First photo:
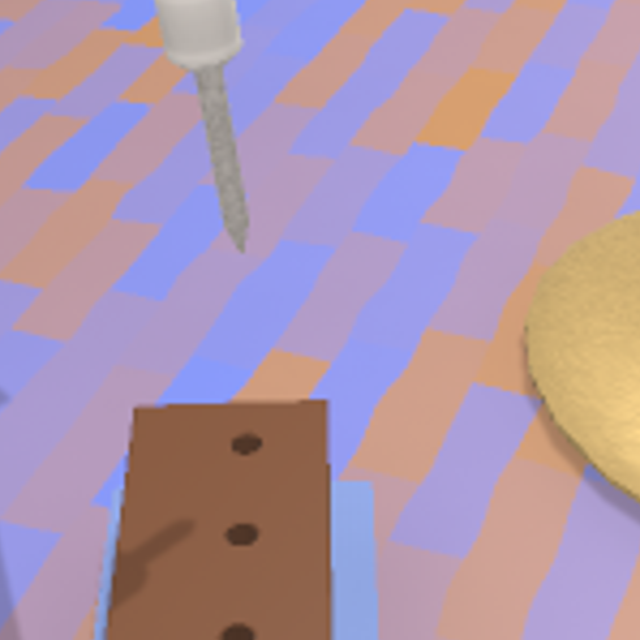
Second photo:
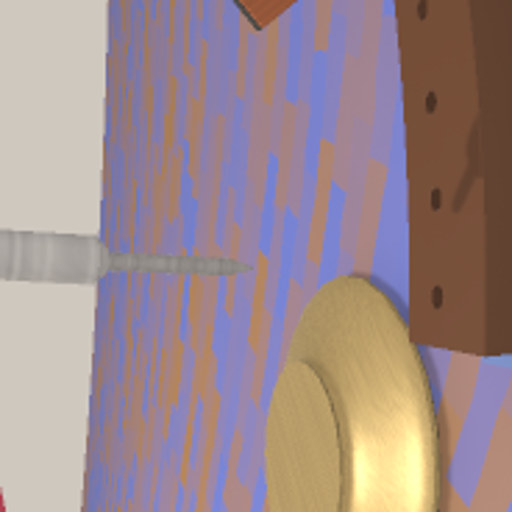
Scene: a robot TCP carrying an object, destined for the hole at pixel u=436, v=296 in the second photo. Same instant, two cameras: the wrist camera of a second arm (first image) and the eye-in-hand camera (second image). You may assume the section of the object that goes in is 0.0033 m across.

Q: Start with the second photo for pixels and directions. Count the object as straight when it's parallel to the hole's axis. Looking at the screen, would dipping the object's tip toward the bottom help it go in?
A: No

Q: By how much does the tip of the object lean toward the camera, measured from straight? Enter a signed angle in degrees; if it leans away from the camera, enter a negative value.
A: -5°

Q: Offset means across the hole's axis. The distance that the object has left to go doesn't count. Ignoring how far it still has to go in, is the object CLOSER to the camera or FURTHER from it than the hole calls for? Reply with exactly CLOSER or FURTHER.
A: FURTHER

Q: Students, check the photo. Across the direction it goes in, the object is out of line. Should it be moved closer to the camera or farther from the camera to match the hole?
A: Closer

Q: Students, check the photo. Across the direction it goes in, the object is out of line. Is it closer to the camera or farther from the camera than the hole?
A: Farther

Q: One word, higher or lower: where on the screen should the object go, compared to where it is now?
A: lower

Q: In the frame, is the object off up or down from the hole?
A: up
